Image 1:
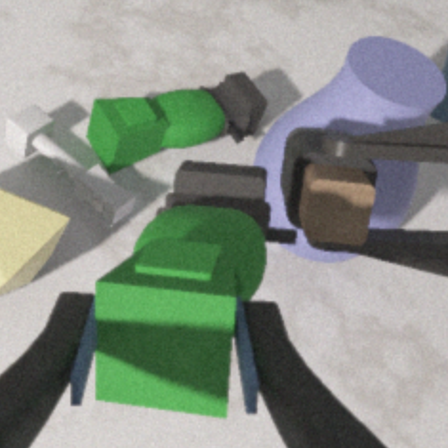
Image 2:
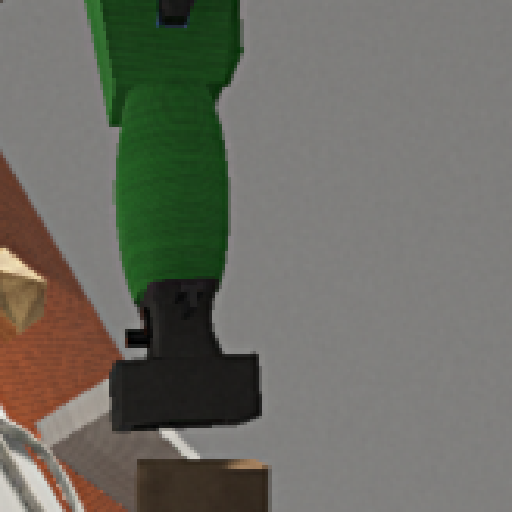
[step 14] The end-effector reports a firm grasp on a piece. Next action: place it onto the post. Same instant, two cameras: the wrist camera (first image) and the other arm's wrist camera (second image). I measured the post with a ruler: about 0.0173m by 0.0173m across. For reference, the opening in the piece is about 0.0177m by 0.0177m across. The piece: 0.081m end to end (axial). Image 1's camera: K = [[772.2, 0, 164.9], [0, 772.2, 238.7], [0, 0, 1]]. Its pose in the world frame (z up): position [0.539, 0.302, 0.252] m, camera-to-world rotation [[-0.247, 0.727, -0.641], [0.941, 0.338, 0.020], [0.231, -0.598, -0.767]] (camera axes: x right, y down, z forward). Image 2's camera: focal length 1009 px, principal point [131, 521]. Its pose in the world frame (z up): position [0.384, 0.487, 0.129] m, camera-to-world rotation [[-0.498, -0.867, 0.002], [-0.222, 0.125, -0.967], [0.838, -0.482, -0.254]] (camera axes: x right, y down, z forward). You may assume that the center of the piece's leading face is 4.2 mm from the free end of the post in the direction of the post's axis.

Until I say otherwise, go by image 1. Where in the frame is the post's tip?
[338, 212]
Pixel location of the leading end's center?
[221, 204]
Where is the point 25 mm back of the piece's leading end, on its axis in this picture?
[208, 237]
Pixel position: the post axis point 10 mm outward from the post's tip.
[343, 223]
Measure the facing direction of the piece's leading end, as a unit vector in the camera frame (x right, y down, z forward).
[0.20, -0.36, 0.91]
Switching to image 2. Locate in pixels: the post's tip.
[200, 463]
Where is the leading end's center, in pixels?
[183, 425]
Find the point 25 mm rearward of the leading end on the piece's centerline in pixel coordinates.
[174, 277]
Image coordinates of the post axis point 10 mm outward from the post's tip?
[201, 390]
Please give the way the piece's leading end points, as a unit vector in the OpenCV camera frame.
[0.06, 1.00, 0.03]
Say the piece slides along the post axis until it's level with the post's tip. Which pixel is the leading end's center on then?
[183, 450]
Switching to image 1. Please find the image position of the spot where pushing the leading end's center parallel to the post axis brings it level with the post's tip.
[222, 200]
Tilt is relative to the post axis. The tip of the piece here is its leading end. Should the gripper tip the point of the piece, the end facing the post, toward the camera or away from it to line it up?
Away from it
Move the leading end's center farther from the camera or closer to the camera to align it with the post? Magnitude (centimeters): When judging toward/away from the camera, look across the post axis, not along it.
0.91 cm farther
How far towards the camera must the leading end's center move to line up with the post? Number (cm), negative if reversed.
-0.91
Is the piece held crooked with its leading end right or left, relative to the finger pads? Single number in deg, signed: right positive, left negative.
10
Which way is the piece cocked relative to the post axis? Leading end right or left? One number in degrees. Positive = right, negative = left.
6
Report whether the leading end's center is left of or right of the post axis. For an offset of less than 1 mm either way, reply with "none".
Left
